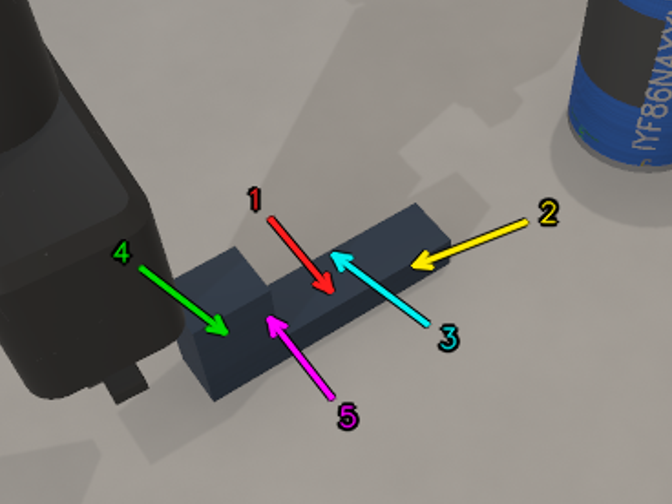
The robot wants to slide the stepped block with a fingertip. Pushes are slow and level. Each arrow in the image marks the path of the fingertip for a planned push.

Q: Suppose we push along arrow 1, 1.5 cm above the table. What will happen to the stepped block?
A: It slides, and turns clockwise by about 25° (seen from above).
